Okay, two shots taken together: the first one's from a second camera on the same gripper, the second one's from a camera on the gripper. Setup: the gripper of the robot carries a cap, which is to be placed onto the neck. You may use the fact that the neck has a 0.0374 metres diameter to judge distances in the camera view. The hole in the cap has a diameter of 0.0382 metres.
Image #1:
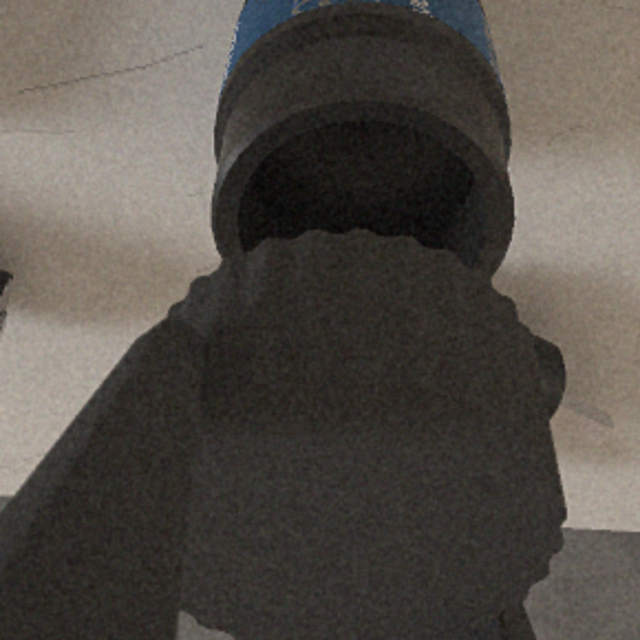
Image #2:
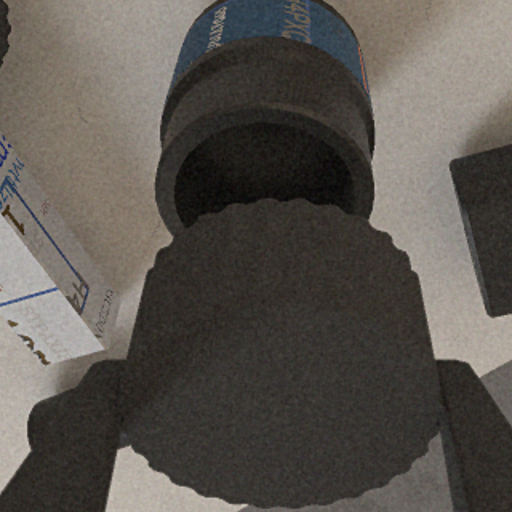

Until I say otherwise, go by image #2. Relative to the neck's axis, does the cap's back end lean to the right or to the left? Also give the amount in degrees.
0°
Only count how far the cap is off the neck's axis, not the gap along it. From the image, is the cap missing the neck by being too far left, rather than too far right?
No
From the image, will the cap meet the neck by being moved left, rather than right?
Yes
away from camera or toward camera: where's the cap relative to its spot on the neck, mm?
away from camera, 5 mm
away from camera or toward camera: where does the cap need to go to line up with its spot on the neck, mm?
toward camera, 5 mm
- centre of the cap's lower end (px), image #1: [345, 381]
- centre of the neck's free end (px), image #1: [362, 228]
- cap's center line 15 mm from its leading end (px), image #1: [343, 492]
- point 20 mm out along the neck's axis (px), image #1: [362, 340]
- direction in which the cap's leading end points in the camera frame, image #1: [0.00, -0.58, 0.81]
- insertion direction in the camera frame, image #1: [0.00, -0.58, 0.81]
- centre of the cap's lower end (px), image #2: [282, 308]
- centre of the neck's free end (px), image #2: [264, 200]
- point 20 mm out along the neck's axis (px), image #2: [260, 282]
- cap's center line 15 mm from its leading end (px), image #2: [280, 389]
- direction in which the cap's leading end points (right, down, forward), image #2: [0.00, -0.58, 0.81]
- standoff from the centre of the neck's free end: 2.0 cm
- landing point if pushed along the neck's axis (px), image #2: [284, 224]
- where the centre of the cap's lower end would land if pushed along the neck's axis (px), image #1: [347, 265]
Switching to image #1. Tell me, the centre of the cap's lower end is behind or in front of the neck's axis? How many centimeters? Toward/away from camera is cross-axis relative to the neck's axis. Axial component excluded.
behind, 0.6 cm
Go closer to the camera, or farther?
Closer.
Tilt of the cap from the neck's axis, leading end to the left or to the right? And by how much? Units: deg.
0°
